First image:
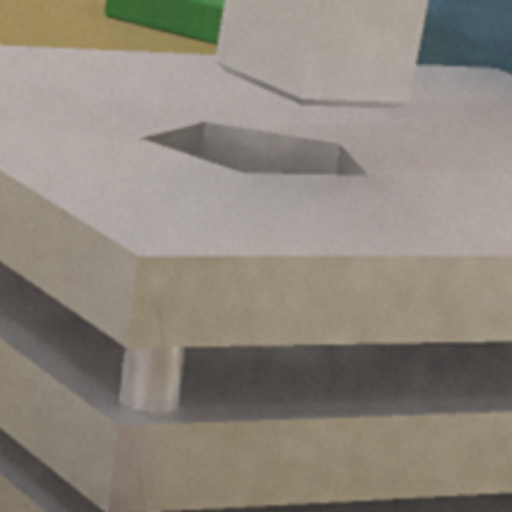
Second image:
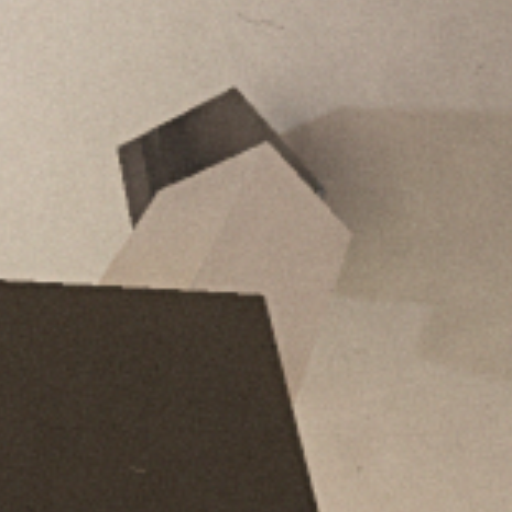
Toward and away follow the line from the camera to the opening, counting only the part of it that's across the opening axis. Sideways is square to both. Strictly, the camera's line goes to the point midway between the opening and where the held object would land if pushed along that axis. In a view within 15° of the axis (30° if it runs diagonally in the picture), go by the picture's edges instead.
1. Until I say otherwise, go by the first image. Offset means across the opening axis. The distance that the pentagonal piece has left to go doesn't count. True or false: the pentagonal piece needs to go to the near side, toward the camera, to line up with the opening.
True
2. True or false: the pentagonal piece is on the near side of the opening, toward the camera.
False
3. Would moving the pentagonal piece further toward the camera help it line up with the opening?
Yes
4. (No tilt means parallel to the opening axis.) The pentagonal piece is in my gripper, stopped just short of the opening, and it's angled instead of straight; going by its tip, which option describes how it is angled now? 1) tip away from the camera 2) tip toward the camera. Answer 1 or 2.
1
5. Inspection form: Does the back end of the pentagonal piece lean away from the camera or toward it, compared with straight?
The back end leans 4.6° toward the camera.
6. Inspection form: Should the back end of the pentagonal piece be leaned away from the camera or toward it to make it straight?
The back end should be leaned 4.6° away from the camera.
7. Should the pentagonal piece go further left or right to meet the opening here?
left
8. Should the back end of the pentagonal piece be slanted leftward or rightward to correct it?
It should be slanted leftward.
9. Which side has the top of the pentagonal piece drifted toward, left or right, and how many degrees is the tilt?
Right, 2.5°
